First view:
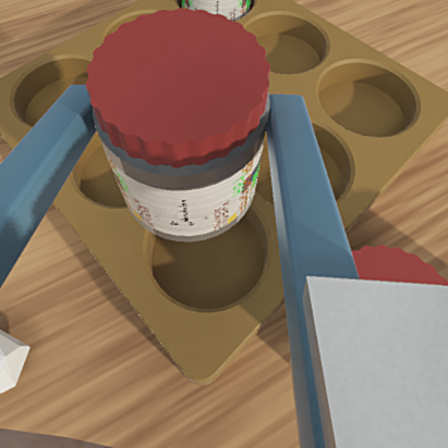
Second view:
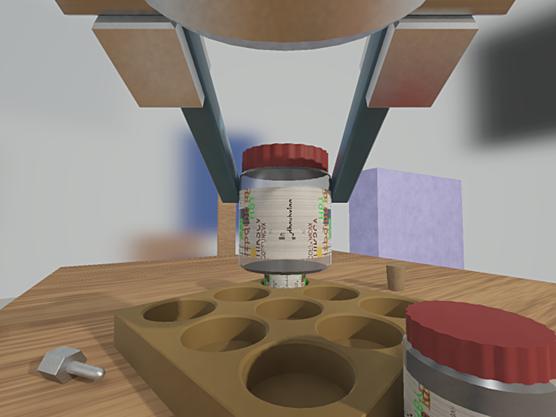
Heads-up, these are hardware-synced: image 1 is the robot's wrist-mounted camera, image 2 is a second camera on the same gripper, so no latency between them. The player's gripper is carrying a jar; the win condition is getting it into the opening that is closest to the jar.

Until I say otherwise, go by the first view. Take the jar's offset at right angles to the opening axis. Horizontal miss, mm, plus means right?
-6.2 mm
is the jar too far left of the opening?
yes
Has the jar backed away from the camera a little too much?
Yes
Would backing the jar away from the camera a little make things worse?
Yes
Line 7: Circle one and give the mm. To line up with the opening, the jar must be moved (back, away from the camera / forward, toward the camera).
Forward, toward the camera, 8.5 mm
